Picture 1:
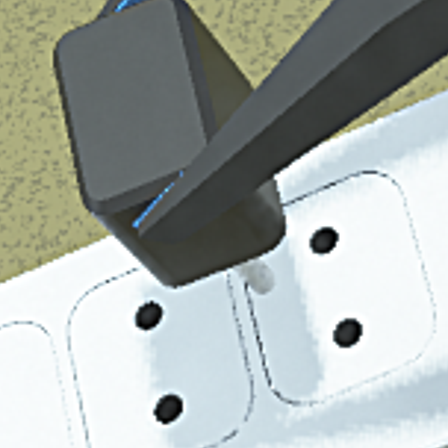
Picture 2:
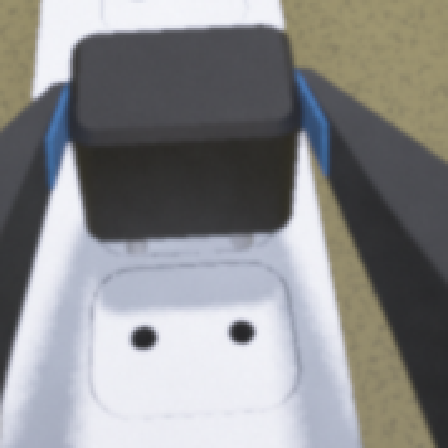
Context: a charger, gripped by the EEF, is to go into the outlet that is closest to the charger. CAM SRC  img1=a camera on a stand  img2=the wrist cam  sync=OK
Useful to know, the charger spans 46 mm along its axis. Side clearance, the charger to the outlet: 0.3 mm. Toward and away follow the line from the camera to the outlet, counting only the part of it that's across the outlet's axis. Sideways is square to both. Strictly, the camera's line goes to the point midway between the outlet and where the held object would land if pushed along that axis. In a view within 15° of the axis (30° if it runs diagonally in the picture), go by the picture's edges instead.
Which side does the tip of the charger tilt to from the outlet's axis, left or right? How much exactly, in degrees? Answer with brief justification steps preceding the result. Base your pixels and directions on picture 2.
Tip at x=189, y=243
30 mm back along its center line: x=185, y=141
If it were straight, that would be at x=184, y=132
The difference has a component of 0.2 px right
At about 6.24 px/mm, that's 0.2 / 6.24 = 0.0 mm
Its rear end leans asin(0.0 / 30) = 0° that way
=> 0°
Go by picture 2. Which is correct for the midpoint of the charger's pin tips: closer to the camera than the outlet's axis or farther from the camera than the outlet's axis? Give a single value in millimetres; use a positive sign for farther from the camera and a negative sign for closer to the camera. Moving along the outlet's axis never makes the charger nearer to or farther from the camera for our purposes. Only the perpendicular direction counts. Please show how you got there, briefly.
Picture 2: tip at x=189, y=243, outlet at x=192, y=335
Picture 1: tip at x=252, y=235, outlet at x=335, y=286
Let g be the gap along the axis, d the offset away from picture 2's camera, and s the offset to the right in picture 2
s ≈ 0.2 mm
In picture 2 it looks 15.6 mm out along the axis: 0.5 g + 0.86 d = 15.6
In picture 1 it looks 3.4 mm across the axis (down is positive): 0.89 d - 0.46 s = 3.4
Solving: g = 24.5 mm, d = 3.9 mm
=> 3.9
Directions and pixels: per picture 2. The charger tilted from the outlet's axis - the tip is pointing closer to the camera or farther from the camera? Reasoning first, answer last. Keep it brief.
Tip at x=189, y=243
30 mm back along its center line: x=185, y=141
If it were straight, that would be at x=184, y=132
The difference has a component of 8.3 px closer to the camera
At about 4.75 px/mm, that's 8.3 / 4.75 = 1.7 mm
Its rear end leans asin(1.7 / 30) = 3° that way, so its tip points farther from the camera
=> farther
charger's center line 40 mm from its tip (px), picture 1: x=148, y=116
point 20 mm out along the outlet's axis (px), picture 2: x=190, y=275
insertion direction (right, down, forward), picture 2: [0.02, 0.76, 0.64]
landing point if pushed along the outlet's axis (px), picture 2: x=192, y=316
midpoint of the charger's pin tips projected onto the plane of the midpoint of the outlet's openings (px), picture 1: x=315, y=294
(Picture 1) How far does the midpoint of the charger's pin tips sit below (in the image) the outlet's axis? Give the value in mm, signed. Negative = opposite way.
3.4
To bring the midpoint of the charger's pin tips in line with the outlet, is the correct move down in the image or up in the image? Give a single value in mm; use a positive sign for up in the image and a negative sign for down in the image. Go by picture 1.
3.4
